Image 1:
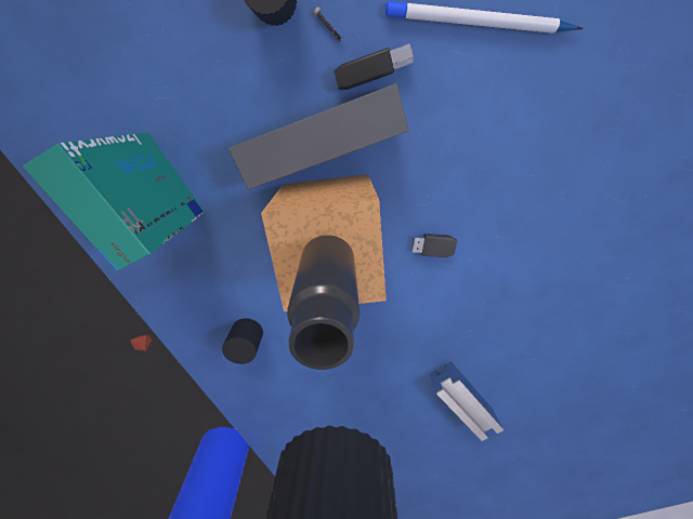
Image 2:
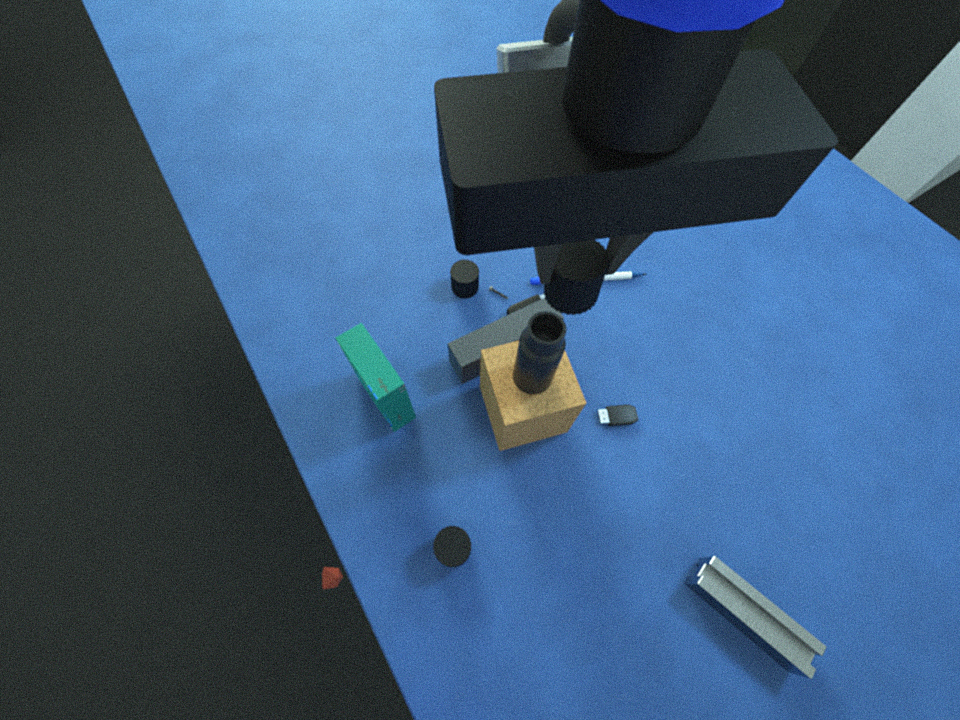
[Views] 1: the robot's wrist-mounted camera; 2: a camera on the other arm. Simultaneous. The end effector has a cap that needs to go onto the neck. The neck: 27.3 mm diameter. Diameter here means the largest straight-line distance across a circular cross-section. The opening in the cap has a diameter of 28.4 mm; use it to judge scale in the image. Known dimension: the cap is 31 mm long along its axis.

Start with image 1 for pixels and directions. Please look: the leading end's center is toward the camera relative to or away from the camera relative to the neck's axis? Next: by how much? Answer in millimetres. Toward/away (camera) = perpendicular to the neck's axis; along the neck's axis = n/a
4.0 mm away

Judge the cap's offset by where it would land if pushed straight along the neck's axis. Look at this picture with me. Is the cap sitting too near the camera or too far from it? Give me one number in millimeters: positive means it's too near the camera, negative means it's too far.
-4.0 mm

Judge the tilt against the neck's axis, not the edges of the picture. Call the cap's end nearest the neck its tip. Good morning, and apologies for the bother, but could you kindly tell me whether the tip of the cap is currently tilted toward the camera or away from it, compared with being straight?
Away

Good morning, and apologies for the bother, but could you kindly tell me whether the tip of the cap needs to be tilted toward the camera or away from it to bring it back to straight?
Toward

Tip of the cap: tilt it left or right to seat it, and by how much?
Left by 3°

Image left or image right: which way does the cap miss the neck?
Image right

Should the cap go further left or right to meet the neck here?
left
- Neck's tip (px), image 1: (321, 345)
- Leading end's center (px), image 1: (335, 467)
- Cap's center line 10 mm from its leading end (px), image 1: (333, 504)
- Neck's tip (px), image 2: (547, 327)
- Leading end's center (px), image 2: (570, 292)
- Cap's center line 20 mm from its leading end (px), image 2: (575, 270)
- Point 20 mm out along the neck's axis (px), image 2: (551, 312)
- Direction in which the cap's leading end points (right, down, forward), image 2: [0.04, 0.48, 0.88]
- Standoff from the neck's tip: 47.6 mm
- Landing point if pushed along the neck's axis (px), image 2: (557, 331)
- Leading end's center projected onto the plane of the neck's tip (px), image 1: (336, 353)
